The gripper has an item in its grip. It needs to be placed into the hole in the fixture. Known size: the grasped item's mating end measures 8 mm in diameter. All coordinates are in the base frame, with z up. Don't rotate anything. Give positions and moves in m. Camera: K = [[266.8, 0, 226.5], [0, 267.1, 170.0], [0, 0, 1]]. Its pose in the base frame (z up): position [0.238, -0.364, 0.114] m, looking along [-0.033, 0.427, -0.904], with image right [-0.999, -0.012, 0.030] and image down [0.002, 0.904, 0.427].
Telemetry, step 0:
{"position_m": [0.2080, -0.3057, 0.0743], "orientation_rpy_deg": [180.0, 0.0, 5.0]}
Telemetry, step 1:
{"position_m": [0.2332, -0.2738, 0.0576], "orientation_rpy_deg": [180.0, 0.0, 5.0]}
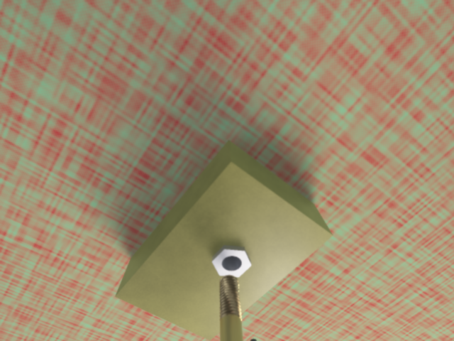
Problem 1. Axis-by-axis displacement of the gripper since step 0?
[0.0252, 0.0319, -0.0167]
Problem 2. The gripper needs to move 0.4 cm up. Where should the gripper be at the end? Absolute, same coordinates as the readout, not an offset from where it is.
[0.2332, -0.2738, 0.0616]
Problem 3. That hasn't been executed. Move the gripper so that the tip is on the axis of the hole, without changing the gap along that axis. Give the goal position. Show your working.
Now at [0.2332, -0.2738, 0.0576]
Move by [-0.0014, -0.0043, 0.0000]
x: 0.2332 - 0.0014 = 0.2318
y: -0.2738 - 0.0043 = -0.2781
z: 0.0576 + 0.0000 = 0.0576
So: [0.2318, -0.2781, 0.0576]
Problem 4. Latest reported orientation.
[180.0, 0.0, 5.0]
